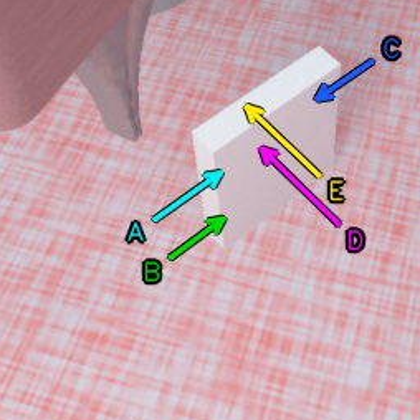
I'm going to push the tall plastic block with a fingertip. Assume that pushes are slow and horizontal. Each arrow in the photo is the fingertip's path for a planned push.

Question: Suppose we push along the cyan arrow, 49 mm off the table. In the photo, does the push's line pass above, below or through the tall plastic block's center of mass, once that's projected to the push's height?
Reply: Through it

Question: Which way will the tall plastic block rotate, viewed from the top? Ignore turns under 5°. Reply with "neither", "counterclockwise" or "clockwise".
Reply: neither
